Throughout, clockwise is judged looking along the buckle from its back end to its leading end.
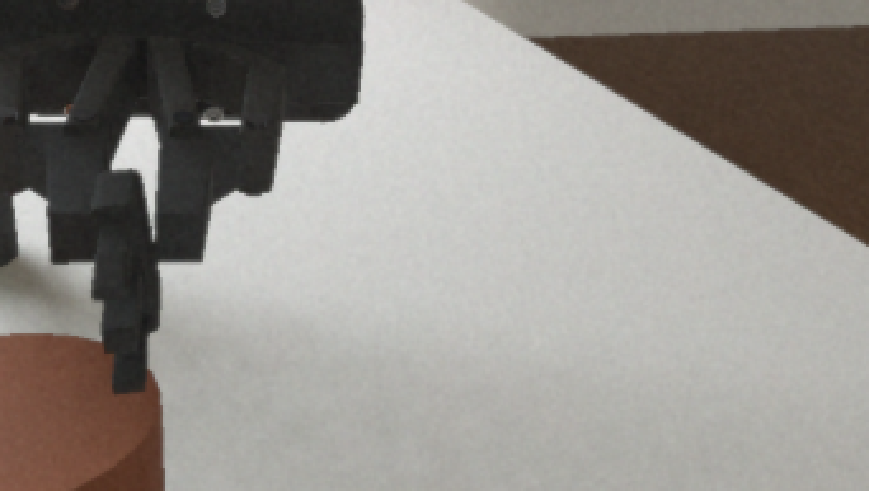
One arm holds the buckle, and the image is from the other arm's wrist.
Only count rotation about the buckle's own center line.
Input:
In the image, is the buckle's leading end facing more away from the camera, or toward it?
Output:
Toward
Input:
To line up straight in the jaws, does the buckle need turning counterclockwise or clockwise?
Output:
Counterclockwise
